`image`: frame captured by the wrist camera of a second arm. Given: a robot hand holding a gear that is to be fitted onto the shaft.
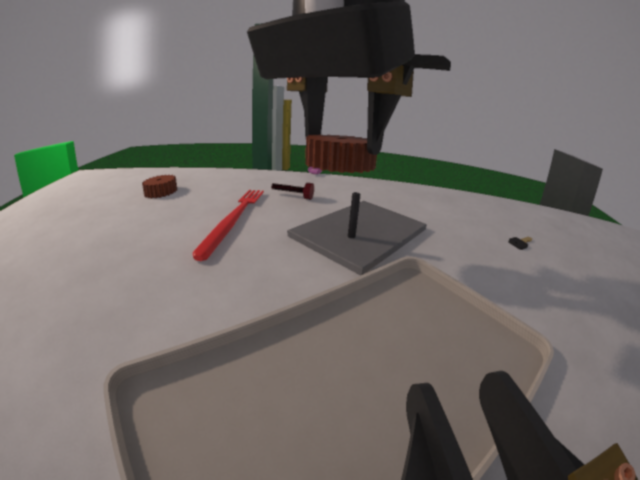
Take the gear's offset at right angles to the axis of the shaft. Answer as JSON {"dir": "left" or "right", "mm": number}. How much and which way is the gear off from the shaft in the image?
{"dir": "left", "mm": 13.1}

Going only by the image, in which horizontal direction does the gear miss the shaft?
Leftward

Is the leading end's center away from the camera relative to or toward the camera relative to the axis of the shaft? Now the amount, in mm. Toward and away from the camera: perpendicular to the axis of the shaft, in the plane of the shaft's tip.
Hard to tell from this view: somewhere between 24.0 mm toward and 14.0 mm toward. A closer look or another angle would help.

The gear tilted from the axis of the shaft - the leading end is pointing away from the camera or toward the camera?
toward

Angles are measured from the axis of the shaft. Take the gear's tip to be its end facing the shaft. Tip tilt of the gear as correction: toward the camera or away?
As correction, the tip should be tilted 1.9° away from the camera.

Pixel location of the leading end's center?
[340, 164]

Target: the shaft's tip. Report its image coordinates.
[356, 193]

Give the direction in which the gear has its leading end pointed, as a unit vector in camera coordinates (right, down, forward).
[-0.04, 0.89, 0.45]

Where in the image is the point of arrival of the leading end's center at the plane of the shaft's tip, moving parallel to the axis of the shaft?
[337, 201]

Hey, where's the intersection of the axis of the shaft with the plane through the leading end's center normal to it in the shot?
[359, 160]

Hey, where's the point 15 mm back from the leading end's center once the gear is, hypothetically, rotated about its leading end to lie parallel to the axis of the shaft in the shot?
[342, 142]
